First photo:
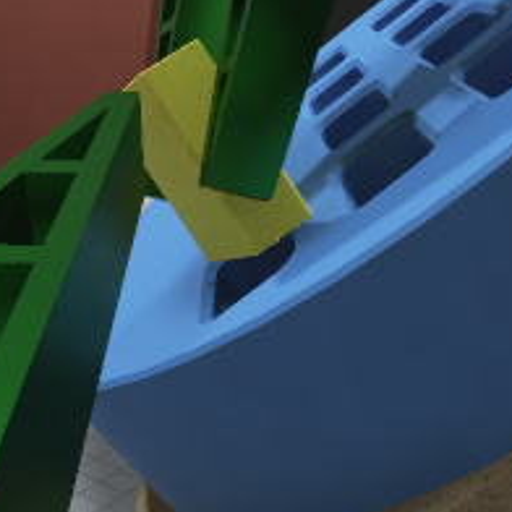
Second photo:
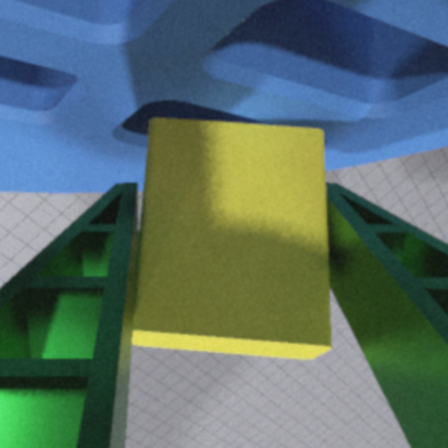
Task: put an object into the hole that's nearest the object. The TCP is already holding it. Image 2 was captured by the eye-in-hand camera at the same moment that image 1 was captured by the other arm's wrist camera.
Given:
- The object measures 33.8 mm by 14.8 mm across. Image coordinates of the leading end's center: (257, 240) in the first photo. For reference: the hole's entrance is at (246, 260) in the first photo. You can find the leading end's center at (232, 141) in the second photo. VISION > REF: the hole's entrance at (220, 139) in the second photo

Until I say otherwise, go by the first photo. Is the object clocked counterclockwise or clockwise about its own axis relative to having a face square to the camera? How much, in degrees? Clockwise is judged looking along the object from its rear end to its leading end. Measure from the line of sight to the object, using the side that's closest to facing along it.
counterclockwise, 18°

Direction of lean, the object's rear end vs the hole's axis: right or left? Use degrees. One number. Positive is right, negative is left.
+7

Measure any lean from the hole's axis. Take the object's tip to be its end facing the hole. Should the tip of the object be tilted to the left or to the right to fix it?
The tip should be tilted to the right.

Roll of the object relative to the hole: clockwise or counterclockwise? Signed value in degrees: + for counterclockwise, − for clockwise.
+27

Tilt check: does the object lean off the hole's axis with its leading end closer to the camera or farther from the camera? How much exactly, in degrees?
closer, 5°

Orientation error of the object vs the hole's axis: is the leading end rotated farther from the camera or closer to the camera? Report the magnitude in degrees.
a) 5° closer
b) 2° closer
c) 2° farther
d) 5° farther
a

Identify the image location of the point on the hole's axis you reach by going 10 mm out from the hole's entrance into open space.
(216, 225)

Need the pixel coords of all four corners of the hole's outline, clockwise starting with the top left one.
(211, 260), (281, 206), (288, 260), (204, 323)

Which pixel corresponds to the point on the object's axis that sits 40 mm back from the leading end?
(152, 80)

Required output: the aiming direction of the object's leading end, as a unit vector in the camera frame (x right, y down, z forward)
[0.55, 0.84, 0.05]

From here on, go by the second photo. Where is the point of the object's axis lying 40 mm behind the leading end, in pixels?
(226, 338)

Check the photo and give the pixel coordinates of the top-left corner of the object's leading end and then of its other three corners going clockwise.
(149, 116), (325, 128), (306, 163), (149, 152)

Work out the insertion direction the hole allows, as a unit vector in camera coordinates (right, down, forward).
[0.03, -0.97, 0.25]

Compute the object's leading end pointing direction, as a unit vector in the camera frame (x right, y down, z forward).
[0.08, -0.92, 0.38]

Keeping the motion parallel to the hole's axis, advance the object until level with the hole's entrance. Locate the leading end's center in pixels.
(232, 132)

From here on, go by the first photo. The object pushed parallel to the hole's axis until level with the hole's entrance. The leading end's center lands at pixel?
(263, 246)
